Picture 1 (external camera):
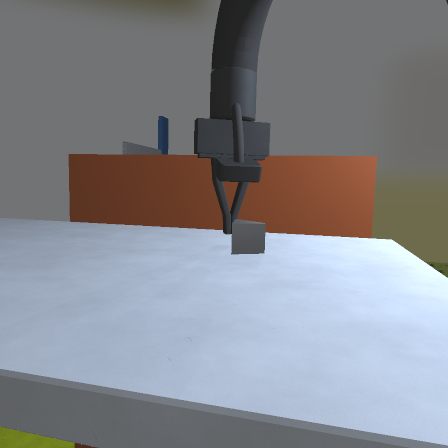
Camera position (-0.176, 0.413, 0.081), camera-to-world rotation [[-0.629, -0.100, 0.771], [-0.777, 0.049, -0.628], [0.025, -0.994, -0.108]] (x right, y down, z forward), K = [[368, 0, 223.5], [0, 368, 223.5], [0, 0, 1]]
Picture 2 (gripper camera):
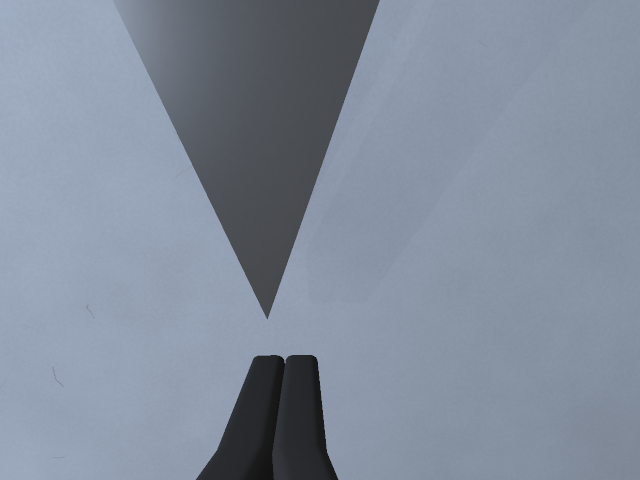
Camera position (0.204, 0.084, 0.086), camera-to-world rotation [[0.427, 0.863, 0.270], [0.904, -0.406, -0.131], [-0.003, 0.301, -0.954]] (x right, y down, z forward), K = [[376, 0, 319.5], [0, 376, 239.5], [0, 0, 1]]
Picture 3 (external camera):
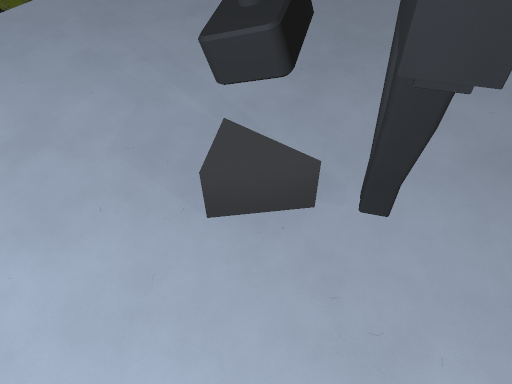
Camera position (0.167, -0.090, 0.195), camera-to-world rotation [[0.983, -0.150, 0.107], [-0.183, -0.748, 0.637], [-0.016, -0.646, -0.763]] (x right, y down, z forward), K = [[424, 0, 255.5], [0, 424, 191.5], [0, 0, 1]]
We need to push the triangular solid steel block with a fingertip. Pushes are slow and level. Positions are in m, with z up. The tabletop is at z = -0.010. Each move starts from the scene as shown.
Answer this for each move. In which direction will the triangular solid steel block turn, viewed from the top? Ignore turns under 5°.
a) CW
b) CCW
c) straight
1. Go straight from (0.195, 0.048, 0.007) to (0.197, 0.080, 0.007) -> b
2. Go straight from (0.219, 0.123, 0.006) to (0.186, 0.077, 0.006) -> b
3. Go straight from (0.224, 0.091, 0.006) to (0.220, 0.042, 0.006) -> a
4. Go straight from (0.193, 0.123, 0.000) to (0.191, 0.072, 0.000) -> b
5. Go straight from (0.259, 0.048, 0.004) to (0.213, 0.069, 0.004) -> c
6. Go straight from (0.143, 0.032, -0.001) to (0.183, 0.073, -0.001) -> a
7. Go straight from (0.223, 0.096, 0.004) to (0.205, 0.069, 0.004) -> a
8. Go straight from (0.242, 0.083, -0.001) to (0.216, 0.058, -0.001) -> a
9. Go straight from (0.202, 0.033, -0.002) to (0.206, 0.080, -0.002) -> b
